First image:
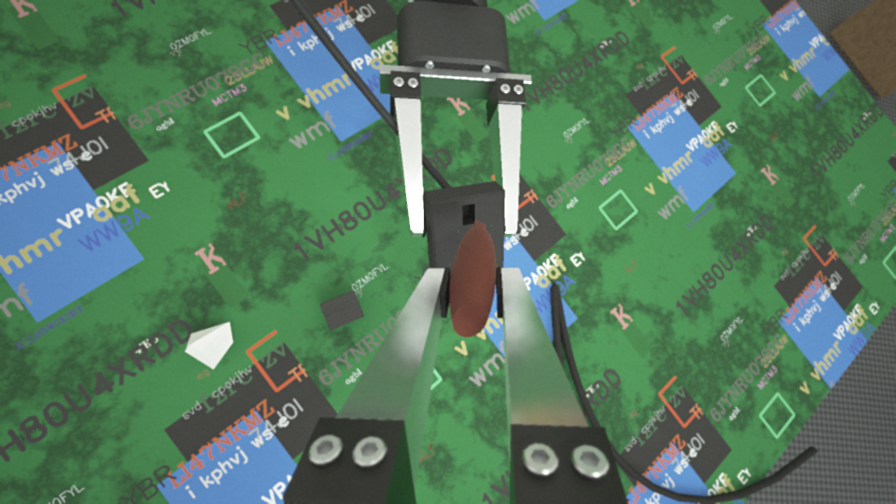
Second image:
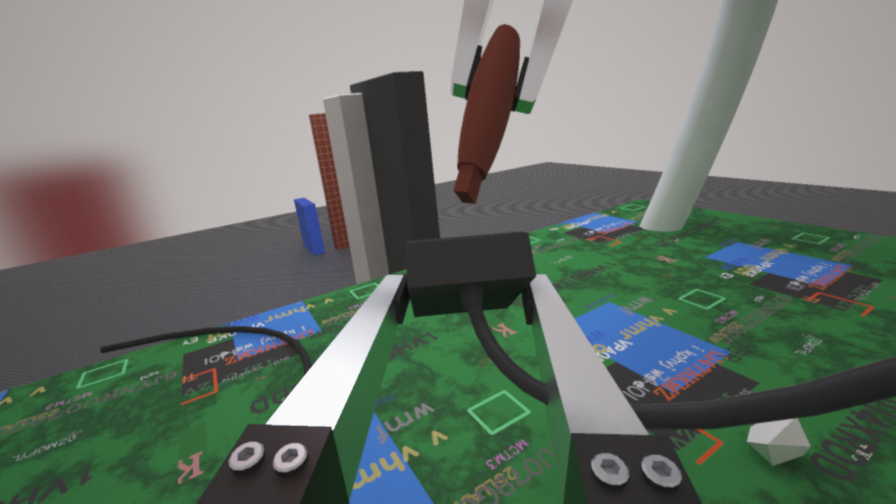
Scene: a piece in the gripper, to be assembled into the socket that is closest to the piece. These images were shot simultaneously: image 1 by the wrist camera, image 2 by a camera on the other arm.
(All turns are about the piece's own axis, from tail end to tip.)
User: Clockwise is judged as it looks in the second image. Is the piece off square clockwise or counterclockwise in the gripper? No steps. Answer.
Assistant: Counterclockwise

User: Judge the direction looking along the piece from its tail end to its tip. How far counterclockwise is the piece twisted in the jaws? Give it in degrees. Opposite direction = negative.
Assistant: -24

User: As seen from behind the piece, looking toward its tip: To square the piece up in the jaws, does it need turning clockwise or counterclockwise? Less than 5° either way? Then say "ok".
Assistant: Counterclockwise
